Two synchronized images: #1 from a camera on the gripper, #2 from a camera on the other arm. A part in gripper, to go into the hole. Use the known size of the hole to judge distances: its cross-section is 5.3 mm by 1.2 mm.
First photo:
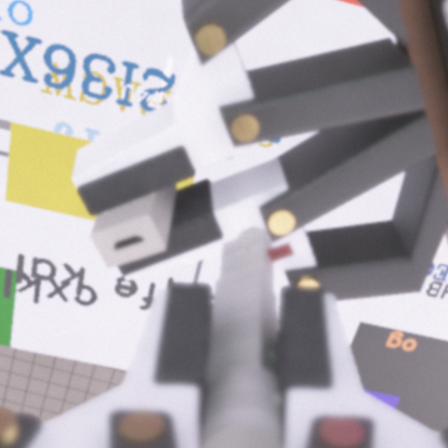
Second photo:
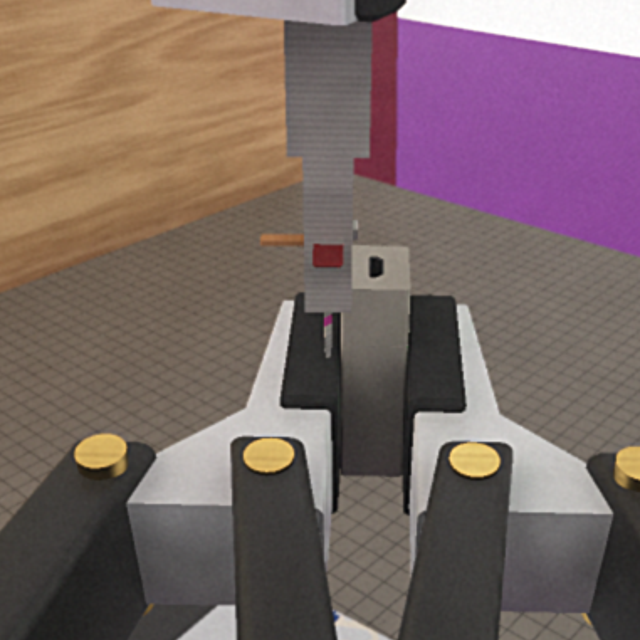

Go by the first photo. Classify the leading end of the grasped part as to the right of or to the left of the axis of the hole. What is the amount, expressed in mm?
Right, 19.6 mm
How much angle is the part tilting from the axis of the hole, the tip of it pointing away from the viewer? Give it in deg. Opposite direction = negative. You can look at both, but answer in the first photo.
0
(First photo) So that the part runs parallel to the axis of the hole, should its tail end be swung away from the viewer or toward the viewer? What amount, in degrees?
0°
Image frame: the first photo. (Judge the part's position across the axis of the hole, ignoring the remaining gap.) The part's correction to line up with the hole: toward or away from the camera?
Away
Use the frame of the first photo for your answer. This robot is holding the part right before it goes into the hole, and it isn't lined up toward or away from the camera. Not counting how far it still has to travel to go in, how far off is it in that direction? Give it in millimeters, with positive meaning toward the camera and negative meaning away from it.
+6.8 mm
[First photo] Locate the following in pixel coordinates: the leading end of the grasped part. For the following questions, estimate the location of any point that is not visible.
(248, 228)
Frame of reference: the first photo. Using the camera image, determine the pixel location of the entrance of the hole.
(127, 242)
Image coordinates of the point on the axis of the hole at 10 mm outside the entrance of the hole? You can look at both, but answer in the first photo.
(119, 272)
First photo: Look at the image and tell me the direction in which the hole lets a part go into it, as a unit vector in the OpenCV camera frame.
[0.01, -0.61, 0.79]
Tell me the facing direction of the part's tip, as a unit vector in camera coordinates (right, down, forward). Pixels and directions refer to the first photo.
[0.01, -0.61, 0.79]
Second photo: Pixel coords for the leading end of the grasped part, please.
(328, 350)
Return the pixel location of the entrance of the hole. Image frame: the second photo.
(376, 266)
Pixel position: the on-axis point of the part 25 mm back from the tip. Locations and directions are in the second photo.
(328, 60)
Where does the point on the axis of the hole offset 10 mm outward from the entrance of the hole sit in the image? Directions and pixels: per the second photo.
(378, 176)
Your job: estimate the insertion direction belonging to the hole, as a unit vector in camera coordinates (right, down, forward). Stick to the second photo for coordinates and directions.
[-0.03, 0.85, 0.52]
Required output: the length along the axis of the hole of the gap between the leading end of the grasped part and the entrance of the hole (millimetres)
1.0 mm
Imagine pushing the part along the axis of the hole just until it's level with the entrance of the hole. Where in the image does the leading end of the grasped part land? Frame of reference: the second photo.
(328, 360)
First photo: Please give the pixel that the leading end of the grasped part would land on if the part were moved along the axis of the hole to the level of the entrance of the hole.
(248, 225)
